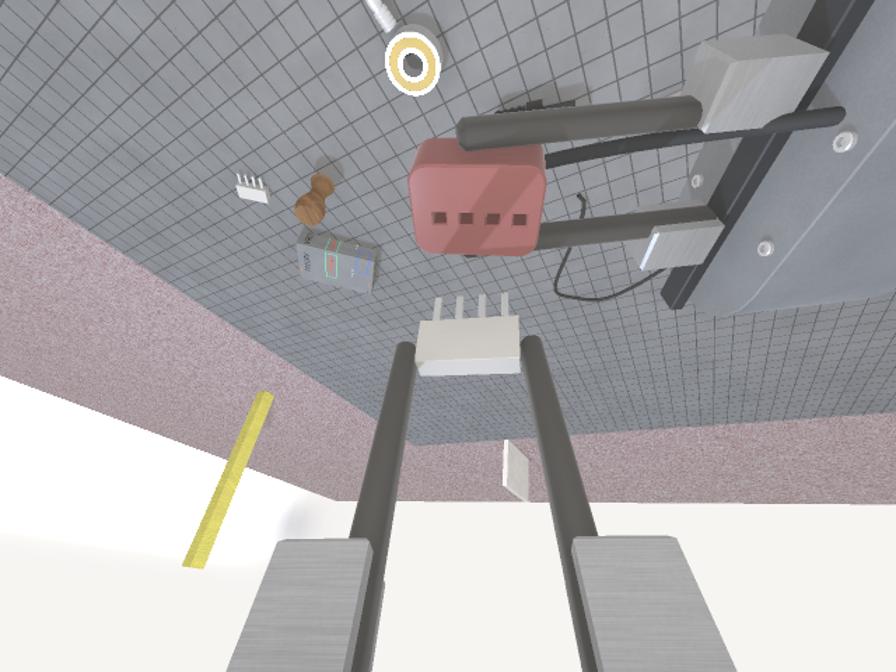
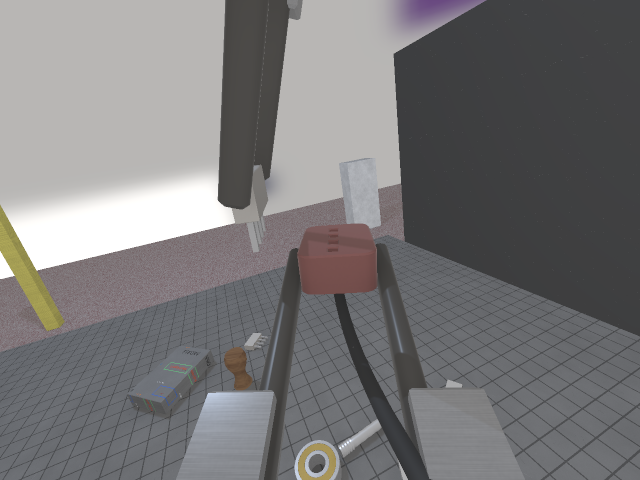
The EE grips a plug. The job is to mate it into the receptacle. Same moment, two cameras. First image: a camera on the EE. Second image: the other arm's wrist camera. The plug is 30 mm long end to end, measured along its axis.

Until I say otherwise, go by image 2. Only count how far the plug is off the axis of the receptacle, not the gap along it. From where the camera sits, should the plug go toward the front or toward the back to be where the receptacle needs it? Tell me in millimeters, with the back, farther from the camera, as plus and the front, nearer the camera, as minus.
-8.0 mm
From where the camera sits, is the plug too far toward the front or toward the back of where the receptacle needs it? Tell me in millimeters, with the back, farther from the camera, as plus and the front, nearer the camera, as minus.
+8.0 mm
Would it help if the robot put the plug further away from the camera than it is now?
No
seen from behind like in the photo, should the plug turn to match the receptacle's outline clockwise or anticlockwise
clockwise
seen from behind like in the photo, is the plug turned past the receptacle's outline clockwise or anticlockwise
anticlockwise
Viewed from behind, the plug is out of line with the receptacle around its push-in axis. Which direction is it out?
Counterclockwise
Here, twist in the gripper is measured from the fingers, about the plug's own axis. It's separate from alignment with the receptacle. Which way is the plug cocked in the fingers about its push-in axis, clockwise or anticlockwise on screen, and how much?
anticlockwise, 5°
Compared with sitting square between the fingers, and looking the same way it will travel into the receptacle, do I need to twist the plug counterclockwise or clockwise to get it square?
clockwise
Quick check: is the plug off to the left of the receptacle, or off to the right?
It's off to the left.
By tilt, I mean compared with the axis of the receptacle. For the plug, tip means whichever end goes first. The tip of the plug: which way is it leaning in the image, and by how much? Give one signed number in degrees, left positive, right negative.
-2°
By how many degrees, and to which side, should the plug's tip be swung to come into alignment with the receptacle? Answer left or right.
2 degrees, left
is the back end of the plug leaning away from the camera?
no
